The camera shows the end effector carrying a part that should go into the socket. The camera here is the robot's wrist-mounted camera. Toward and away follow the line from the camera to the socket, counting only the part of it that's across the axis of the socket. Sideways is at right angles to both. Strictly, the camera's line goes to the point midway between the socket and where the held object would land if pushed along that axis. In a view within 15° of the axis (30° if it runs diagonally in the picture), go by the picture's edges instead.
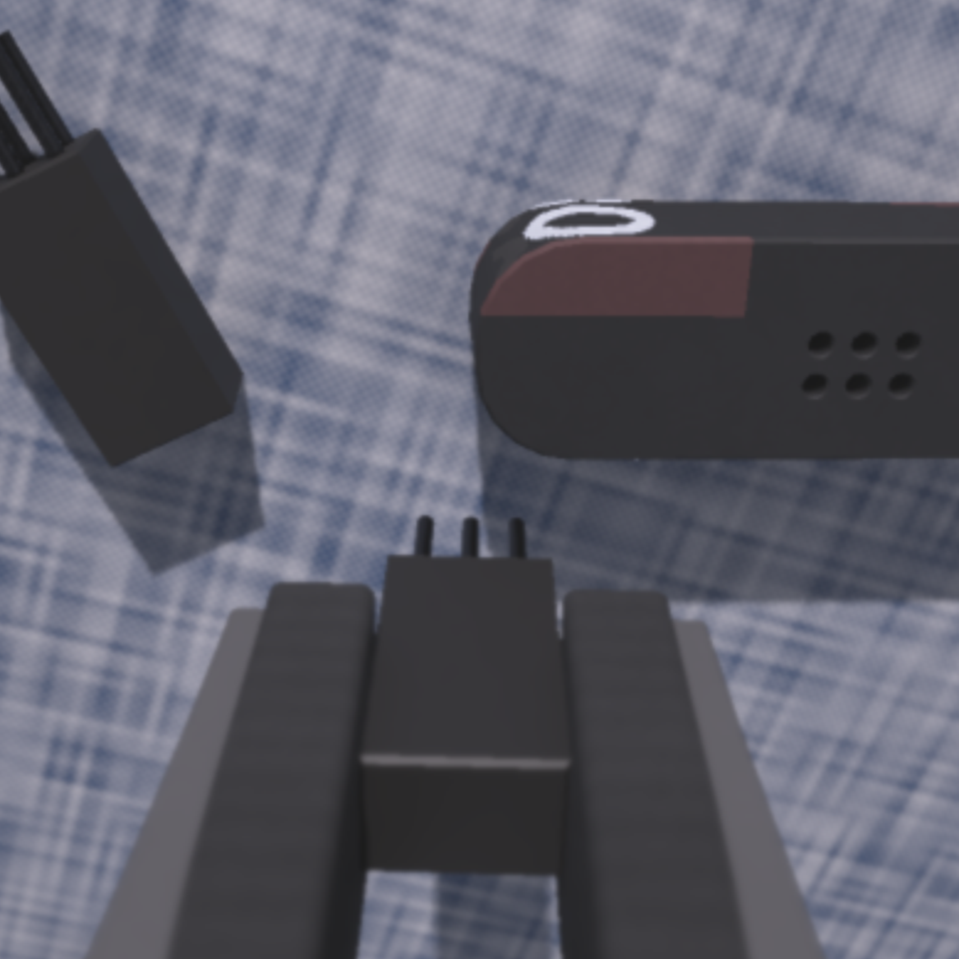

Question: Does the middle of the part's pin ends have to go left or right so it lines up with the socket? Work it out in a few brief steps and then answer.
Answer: Tip at (470,544), socket at (861,365)
Gap along the axis ≈ 6.9 mm
Pushed straight in, it lands at (466,503)
Its miss has a component of 417.4 px left
Scale that way ≈ 12.5 px/mm
Offset = 417.4 / 12.5 = 33.4 mm
Final answer: Right
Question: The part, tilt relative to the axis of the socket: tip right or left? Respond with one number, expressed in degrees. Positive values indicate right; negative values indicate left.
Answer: 2
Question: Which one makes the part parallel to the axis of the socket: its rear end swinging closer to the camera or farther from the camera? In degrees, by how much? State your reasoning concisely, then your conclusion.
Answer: If it were straight, the part would be seen about 30° from end-on
It's seen about 28° from end-on
Its rear end leans 30 - 28 = 2° closer to the camera, so its tip points farther from the camera
Final answer: 2° farther
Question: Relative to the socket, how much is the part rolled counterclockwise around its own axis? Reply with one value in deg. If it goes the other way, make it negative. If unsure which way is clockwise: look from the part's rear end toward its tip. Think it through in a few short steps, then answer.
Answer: Across its tip, its midline runs from (419,543) to (521,545)
Matched to the socket, that would run from (419,543) to (521,545)
So it's rolled about 0°
Final answer: 0
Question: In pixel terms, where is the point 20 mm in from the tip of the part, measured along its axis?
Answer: (466,689)
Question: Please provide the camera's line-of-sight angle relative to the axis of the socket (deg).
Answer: 29
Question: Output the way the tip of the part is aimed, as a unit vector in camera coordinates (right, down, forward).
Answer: [0.01, -0.41, 0.91]
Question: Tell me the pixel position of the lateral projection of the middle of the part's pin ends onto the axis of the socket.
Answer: (889,400)
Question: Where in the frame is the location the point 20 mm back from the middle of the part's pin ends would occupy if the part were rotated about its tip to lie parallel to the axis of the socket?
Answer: (485,698)
